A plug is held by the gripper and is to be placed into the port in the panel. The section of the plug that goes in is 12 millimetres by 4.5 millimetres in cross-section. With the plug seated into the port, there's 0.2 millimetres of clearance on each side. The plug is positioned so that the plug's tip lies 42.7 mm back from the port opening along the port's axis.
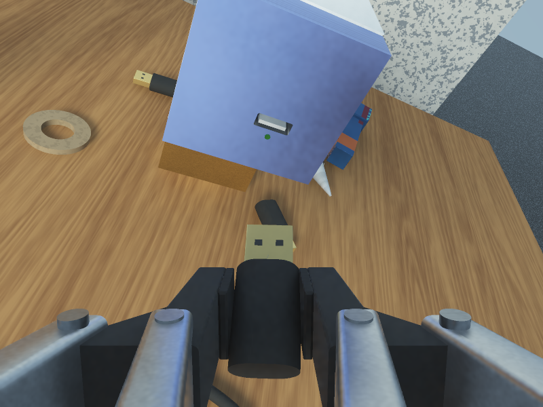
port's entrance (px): (273, 124)
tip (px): (269, 229)
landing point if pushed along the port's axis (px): (270, 132)
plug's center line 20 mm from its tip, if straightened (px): (269, 296)
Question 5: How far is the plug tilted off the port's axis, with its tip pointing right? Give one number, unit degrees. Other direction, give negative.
2
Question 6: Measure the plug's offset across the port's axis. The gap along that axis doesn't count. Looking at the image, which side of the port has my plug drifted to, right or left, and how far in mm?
Left, 1.0 mm
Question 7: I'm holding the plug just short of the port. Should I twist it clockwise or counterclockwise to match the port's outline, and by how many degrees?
Clockwise, 22 degrees.
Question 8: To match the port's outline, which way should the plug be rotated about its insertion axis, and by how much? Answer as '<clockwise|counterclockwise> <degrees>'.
clockwise 22
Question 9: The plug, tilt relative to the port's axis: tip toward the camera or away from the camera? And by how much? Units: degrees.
5° toward
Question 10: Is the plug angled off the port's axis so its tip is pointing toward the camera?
yes
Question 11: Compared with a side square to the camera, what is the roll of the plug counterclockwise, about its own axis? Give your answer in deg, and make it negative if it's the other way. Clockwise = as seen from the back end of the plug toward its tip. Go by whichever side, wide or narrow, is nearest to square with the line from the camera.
2
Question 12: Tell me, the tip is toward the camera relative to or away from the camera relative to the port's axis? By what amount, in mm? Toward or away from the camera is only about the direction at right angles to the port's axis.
3.3 mm away
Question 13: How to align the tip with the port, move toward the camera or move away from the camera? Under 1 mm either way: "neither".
toward
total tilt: 5°
